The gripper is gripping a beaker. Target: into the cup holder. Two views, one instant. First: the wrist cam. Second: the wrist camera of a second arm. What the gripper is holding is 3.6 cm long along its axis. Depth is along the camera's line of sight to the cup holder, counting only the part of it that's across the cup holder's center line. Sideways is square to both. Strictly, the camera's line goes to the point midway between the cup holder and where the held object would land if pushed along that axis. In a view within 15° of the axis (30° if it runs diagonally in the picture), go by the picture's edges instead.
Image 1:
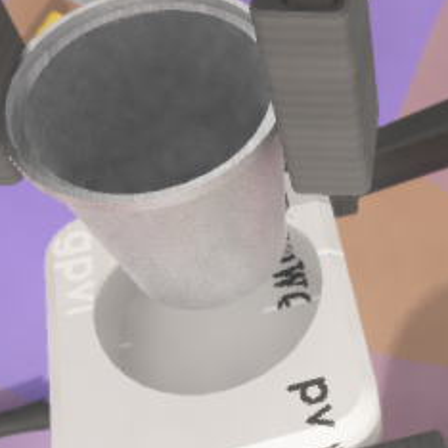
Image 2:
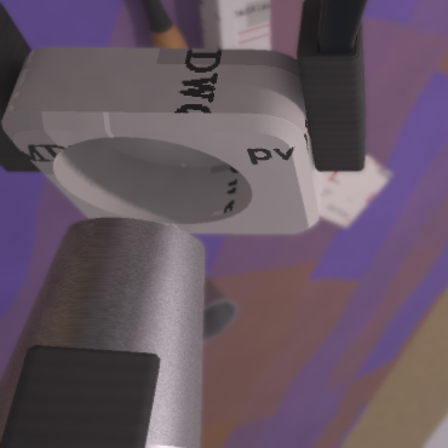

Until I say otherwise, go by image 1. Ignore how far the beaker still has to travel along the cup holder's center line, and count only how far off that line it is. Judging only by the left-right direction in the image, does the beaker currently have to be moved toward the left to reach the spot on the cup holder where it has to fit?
Yes
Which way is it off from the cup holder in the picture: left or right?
Right
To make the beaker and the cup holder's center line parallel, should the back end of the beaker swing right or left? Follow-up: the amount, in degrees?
0 degrees
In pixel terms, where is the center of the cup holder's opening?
(209, 289)
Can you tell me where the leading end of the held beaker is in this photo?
(208, 241)
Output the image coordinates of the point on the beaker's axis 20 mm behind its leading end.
(177, 163)
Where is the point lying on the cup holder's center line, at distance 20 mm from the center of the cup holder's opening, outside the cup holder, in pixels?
(181, 222)
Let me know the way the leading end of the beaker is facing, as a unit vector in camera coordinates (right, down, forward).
[-0.01, 0.59, 0.81]
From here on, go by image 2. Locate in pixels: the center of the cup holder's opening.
(156, 186)
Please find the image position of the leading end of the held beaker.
(137, 244)
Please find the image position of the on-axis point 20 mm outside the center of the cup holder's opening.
(136, 283)
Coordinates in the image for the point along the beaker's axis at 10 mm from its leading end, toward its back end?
(125, 297)
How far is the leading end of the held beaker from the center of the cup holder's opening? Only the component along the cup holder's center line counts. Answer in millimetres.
13 mm
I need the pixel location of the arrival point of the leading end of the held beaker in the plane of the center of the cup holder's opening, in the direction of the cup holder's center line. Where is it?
(151, 180)
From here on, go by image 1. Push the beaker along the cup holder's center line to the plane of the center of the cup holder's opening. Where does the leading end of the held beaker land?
(224, 284)
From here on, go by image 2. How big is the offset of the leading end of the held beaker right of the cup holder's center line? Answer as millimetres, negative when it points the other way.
-1
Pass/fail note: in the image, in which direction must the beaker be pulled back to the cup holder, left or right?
Right
